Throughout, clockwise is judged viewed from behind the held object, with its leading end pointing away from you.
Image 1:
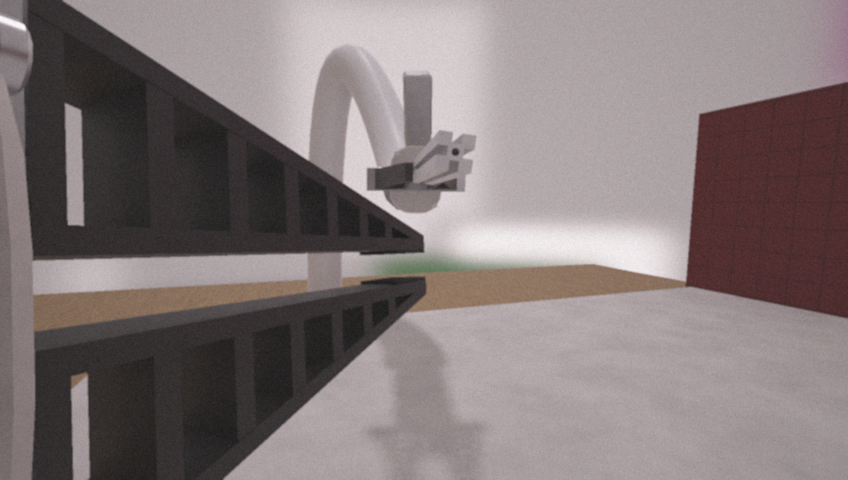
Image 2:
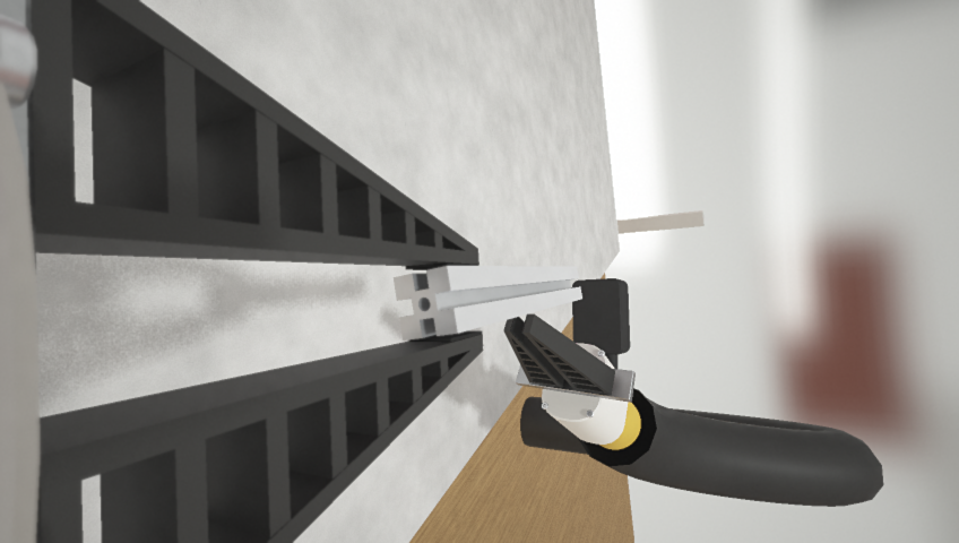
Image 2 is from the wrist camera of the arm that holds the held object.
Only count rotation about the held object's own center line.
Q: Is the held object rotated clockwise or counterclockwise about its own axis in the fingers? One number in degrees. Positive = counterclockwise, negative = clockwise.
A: 7

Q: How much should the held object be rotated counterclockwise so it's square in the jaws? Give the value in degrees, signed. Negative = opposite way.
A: -7
